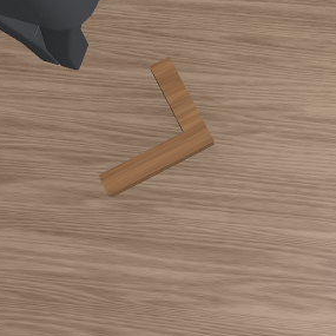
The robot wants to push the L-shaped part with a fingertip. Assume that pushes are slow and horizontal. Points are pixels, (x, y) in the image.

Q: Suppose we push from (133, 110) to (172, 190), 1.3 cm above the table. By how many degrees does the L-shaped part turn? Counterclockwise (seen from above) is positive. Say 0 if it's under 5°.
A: 27
